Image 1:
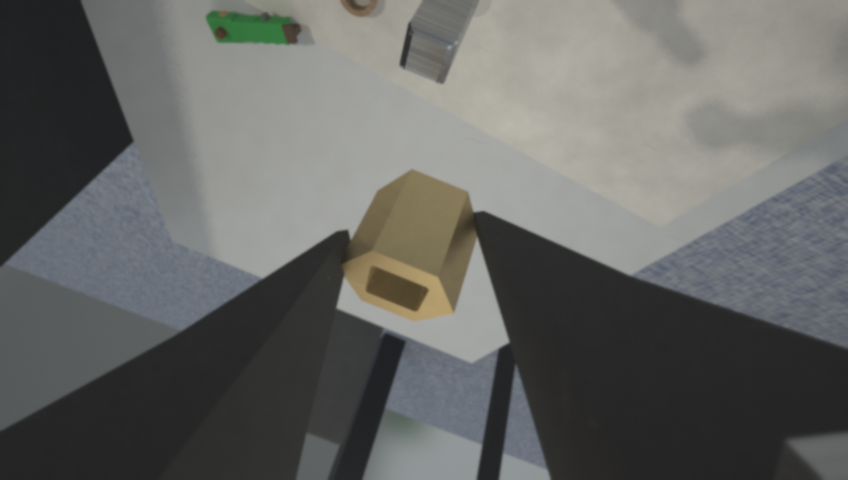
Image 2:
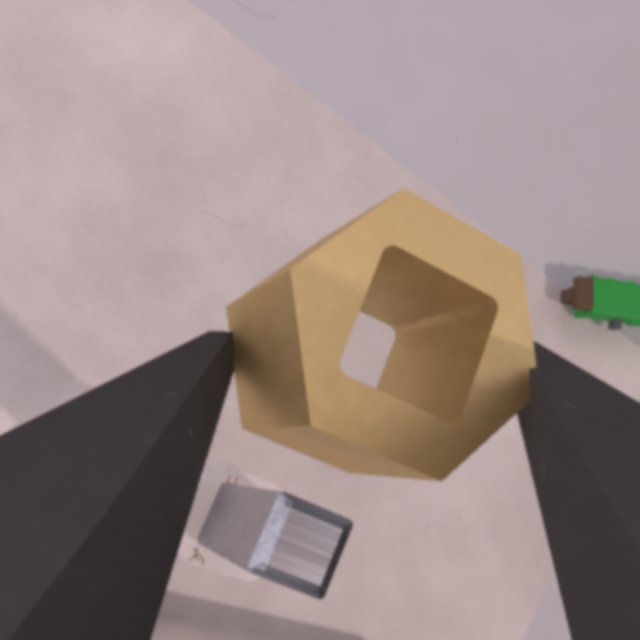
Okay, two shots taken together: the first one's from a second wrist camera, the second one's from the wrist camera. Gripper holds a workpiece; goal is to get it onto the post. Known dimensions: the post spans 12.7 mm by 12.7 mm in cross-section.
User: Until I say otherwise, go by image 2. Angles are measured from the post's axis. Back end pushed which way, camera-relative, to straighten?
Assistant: Toward the camera.
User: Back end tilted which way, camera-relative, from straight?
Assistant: Away from the camera.
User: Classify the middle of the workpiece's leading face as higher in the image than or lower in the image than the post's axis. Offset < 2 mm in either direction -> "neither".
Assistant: higher
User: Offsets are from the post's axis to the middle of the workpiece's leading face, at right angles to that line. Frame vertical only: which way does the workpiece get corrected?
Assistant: Toward the bottom
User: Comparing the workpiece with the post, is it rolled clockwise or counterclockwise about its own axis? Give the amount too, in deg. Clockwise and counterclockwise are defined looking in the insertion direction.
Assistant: counterclockwise, 2°
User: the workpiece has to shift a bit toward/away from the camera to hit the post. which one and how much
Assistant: away, 5 mm
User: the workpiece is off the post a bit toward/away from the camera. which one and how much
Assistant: toward, 5 mm
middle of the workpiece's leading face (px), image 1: (428, 210)
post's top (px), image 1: (425, 58)
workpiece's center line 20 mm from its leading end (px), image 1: (402, 274)
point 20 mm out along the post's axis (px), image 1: (401, 106)
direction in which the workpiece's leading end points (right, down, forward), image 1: [0.31, -0.76, 0.57]
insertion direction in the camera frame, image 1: [0.27, -0.78, 0.57]
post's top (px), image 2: (305, 546)
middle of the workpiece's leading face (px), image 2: (332, 357)
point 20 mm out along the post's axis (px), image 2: (350, 562)
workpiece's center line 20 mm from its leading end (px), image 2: (403, 339)
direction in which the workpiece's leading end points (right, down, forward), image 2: [-0.41, 0.06, 0.91]
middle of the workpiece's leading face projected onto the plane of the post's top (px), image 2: (275, 376)
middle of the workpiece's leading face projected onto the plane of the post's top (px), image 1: (452, 141)
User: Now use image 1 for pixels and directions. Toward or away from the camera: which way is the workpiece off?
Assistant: Away from the camera
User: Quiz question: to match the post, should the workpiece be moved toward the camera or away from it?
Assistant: Toward it
